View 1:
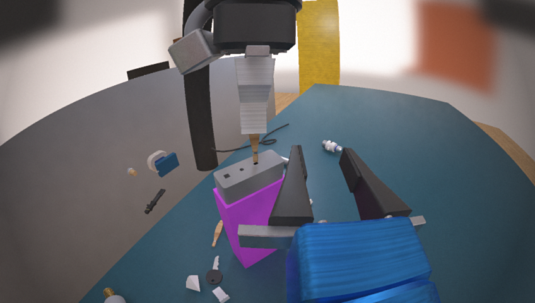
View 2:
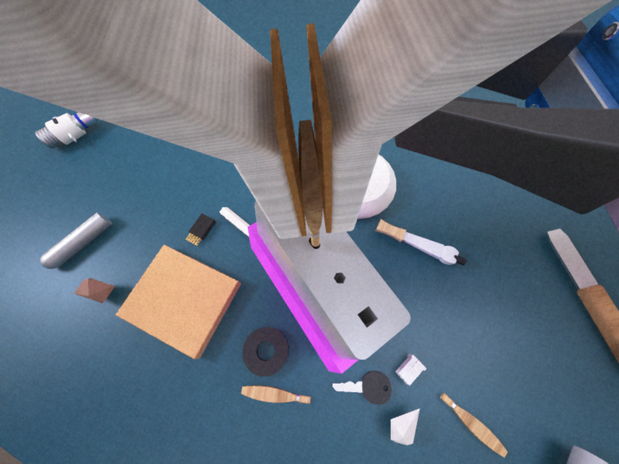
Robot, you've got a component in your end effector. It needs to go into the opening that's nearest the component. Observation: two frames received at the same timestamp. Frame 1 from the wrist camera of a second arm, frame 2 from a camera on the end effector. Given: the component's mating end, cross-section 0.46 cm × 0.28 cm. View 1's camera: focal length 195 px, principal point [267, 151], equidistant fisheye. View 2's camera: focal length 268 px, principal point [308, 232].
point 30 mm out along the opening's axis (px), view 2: [331, 195]

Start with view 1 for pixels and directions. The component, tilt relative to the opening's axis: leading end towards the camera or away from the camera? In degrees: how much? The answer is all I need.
towards, 10 degrees

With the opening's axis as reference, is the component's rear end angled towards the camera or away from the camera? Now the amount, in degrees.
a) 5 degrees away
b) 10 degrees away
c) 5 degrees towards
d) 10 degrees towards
b
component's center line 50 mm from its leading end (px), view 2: [306, 133]
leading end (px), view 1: [255, 161]
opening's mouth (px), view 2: [314, 242]
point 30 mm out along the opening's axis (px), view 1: [255, 135]

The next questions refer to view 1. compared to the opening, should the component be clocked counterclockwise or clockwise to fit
counterclockwise

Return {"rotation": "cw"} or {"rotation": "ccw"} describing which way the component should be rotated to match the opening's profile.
{"rotation": "ccw"}
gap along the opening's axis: 2.4 mm
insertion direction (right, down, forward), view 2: [-0.12, 0.43, 0.90]
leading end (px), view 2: [315, 240]

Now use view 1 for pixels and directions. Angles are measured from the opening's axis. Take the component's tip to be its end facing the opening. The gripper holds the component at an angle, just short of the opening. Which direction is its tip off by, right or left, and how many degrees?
Right, 2 degrees

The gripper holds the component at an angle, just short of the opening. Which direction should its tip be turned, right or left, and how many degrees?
Left, 2 degrees
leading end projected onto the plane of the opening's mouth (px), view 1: [255, 163]

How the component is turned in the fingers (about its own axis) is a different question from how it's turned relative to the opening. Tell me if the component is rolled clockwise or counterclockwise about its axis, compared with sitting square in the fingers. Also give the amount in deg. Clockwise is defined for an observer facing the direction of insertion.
0 degrees
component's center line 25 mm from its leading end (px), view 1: [254, 135]

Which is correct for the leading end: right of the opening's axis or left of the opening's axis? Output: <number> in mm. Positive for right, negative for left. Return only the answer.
-0.1
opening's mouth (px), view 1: [255, 163]
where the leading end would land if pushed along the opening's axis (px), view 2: [314, 243]
